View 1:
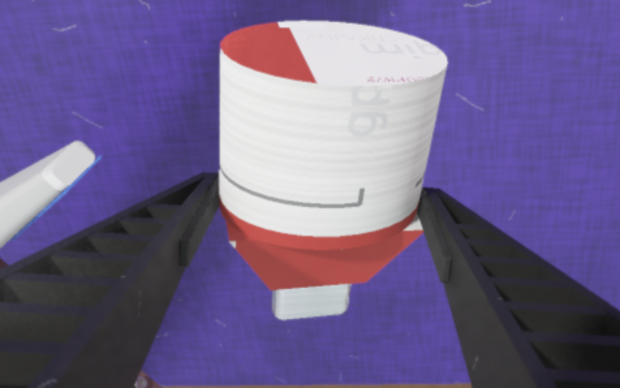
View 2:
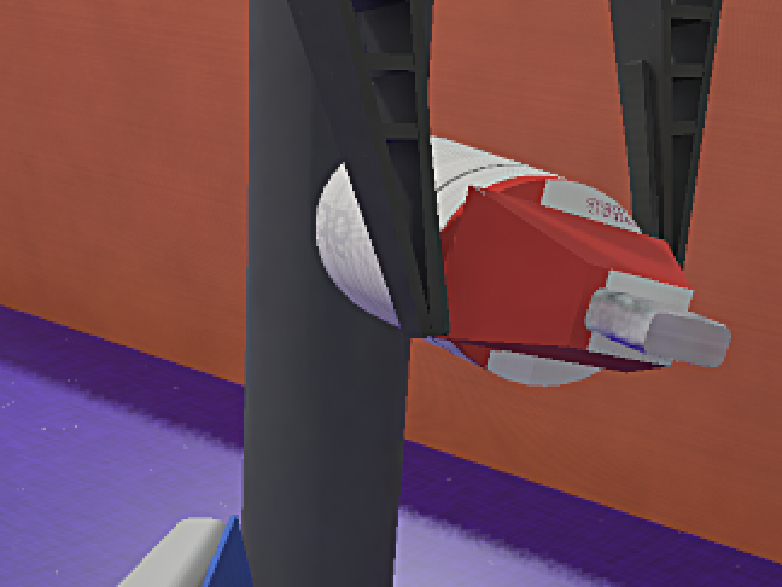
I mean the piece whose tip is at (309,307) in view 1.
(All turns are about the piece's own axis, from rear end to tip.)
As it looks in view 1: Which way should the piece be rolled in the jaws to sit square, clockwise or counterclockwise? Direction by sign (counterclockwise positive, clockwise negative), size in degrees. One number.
-14
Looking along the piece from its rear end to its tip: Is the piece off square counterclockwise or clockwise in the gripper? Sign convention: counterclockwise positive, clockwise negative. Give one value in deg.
+14
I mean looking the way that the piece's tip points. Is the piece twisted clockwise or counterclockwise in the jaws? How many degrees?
14° counterclockwise
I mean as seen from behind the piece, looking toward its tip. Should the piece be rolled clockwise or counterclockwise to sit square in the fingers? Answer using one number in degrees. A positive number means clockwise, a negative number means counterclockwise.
+14
